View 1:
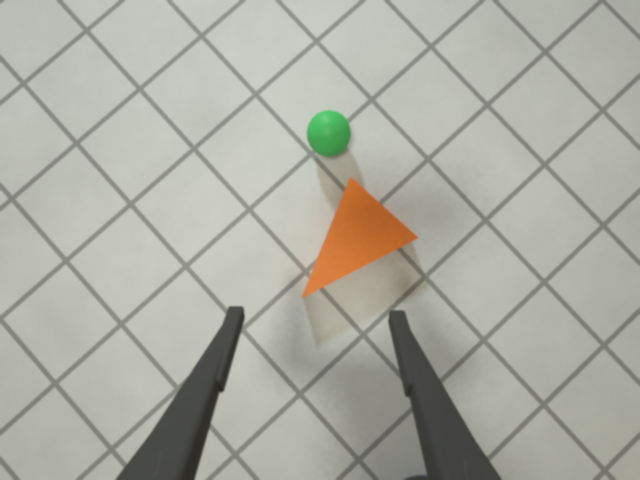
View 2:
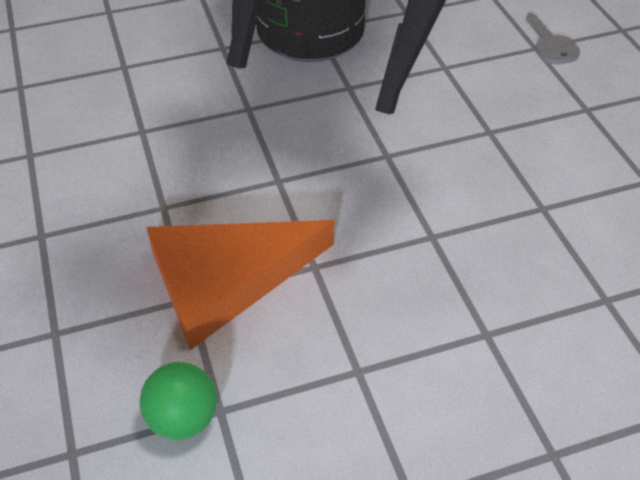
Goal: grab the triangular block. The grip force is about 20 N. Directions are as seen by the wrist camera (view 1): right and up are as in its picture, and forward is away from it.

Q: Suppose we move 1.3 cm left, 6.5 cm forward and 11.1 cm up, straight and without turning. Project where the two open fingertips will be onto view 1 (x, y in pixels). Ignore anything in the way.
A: (249, 107) and (344, 109)

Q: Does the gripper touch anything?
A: No
